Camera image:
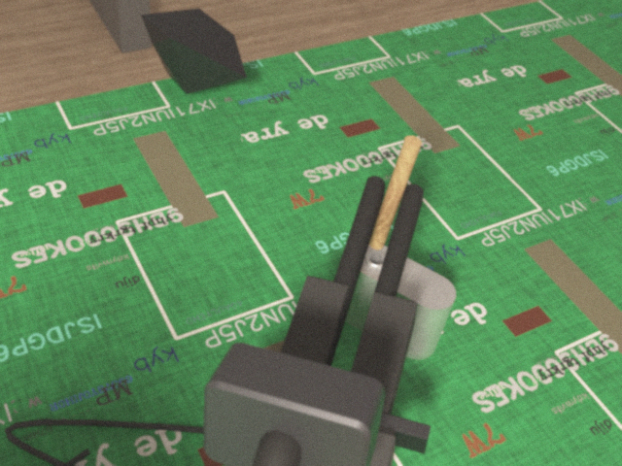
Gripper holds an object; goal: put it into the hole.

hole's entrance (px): [376, 258]
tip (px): [376, 244]
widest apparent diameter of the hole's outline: 16 px
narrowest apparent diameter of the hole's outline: 12 px
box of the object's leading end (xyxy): [368, 238, 383, 249]
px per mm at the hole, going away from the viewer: 1.4
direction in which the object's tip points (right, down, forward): [-0.18, 0.68, 0.71]
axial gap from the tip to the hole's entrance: 8 mm
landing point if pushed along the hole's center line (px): [373, 253]
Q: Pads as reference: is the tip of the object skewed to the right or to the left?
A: left
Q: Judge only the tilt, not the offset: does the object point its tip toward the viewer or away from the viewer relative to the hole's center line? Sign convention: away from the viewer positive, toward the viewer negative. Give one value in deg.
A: -1
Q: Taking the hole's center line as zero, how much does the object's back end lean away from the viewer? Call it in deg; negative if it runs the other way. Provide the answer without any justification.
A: 1
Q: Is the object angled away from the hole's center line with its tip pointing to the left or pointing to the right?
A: left
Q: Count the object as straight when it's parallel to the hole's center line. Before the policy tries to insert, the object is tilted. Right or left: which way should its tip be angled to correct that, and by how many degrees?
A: Right, 4 degrees
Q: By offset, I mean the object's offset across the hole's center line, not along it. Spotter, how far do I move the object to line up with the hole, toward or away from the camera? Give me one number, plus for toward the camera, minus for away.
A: +3 mm
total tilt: 4 degrees
